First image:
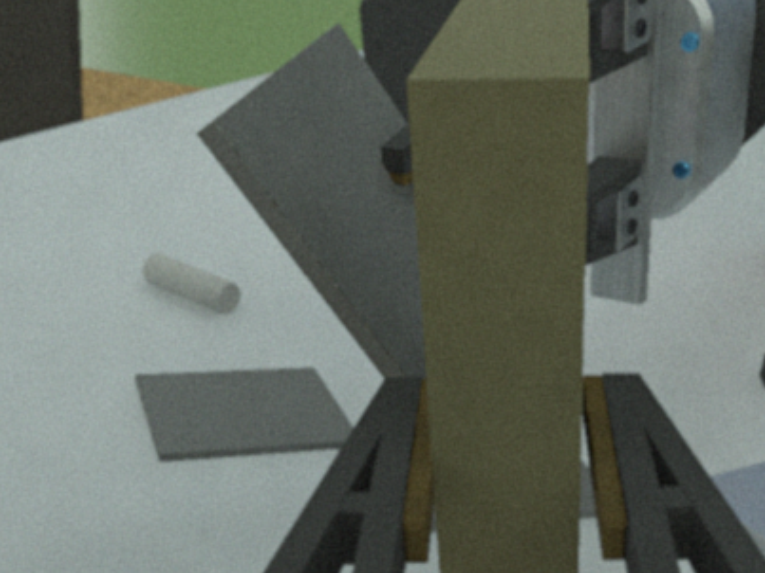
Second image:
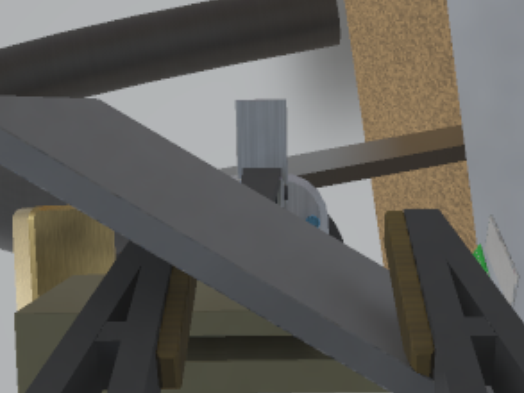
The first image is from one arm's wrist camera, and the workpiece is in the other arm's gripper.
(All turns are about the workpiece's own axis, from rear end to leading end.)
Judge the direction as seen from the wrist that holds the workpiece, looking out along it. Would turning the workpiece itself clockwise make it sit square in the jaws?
No
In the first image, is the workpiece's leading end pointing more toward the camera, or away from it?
Toward
